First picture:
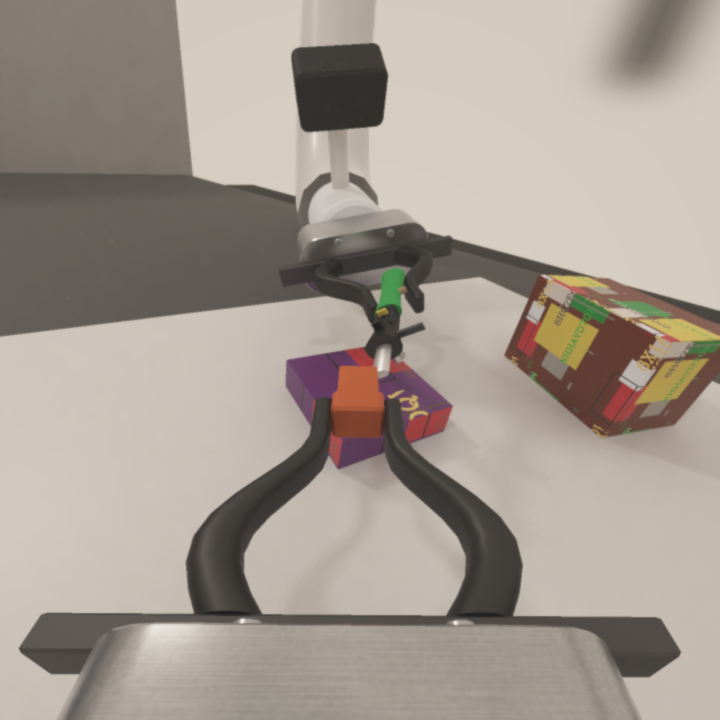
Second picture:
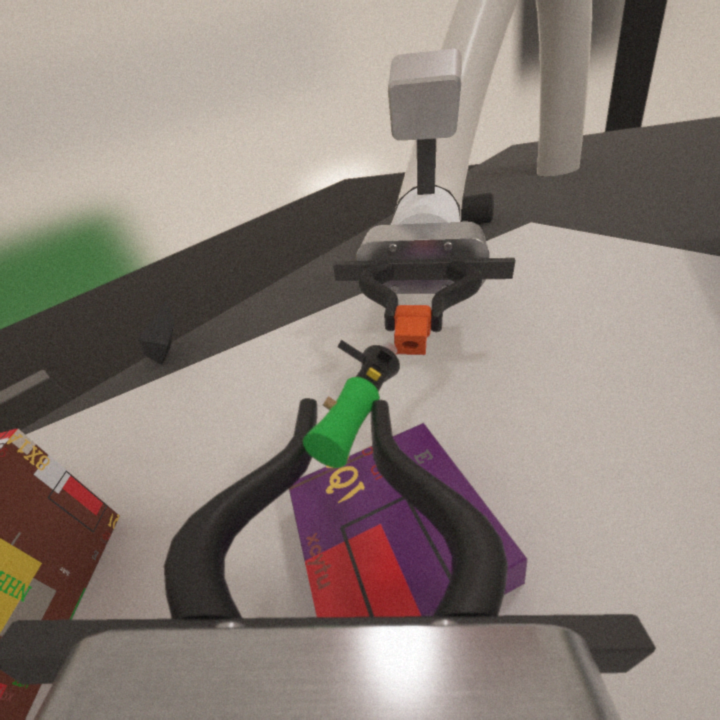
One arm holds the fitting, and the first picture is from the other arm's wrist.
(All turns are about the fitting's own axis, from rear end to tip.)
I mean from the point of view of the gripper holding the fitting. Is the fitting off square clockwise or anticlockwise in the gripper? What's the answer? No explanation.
clockwise
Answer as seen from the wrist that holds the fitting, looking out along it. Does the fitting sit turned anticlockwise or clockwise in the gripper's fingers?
clockwise
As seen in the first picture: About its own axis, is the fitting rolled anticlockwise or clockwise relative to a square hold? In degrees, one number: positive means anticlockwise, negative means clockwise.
25
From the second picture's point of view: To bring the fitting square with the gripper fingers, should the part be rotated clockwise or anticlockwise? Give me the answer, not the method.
anticlockwise
